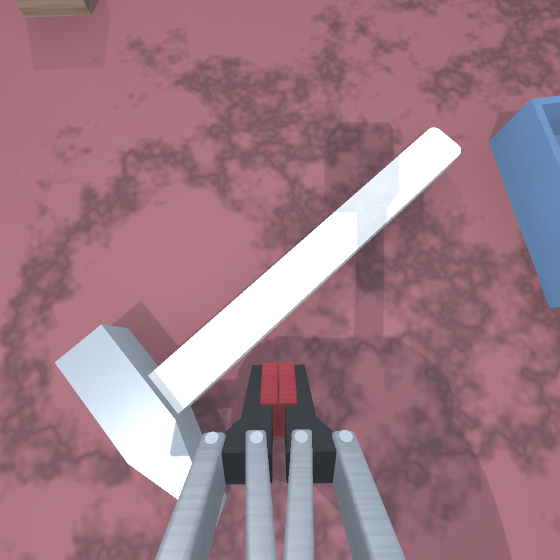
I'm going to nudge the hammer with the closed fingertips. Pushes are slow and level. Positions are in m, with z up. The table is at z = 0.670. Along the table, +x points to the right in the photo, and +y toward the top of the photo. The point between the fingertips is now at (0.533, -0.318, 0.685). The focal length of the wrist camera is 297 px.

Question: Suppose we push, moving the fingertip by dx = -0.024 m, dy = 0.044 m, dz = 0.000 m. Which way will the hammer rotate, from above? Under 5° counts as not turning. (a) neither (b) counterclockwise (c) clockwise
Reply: b

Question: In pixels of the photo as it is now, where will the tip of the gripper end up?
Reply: (230, 286)

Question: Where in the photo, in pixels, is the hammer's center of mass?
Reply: (166, 385)

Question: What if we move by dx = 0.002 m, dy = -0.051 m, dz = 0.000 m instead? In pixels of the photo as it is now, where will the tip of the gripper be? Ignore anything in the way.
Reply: (283, 502)

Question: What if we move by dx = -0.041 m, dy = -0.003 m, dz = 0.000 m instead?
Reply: (191, 385)

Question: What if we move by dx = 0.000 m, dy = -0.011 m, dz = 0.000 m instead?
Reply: (278, 404)

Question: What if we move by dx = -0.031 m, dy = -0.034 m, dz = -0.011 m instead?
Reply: (212, 452)
